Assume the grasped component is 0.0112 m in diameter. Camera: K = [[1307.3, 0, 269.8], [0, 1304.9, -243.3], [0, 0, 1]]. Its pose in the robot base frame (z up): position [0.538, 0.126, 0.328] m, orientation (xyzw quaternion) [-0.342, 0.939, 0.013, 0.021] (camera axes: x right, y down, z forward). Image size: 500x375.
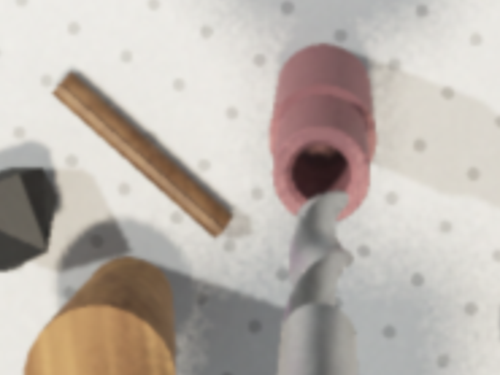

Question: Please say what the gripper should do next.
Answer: It's lined up and straight, so push it straight in.
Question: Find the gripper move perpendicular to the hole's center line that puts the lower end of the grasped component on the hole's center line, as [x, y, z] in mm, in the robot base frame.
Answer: [0.4, 0.2, 0.0]
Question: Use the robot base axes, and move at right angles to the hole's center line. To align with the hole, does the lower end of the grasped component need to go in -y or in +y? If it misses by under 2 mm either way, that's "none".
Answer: none
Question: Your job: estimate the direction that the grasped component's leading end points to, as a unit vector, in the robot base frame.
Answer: [0.00, -0.01, -1.00]
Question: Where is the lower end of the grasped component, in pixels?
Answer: (322, 208)
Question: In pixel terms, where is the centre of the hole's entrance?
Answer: (321, 175)
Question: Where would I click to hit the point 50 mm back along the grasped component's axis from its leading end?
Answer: (319, 328)
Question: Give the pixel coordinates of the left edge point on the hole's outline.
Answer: (291, 174)
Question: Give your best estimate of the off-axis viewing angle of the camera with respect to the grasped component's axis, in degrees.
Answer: 20°
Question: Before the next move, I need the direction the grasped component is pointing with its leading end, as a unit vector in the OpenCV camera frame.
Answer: [0.05, -0.02, 1.00]
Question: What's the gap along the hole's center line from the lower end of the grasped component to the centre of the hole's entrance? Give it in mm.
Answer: 18.1 mm
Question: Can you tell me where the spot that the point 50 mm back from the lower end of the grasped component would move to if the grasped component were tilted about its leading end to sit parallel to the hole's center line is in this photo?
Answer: (319, 326)
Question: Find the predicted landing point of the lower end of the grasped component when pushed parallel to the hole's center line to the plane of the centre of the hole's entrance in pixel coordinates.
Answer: (323, 176)
